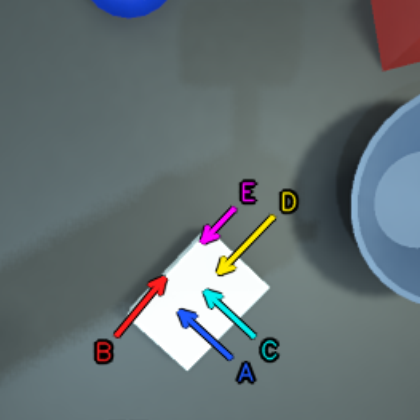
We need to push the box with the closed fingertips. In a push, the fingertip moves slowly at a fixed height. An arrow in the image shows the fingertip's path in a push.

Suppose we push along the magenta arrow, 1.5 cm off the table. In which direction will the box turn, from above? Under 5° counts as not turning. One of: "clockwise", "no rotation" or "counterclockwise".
counterclockwise
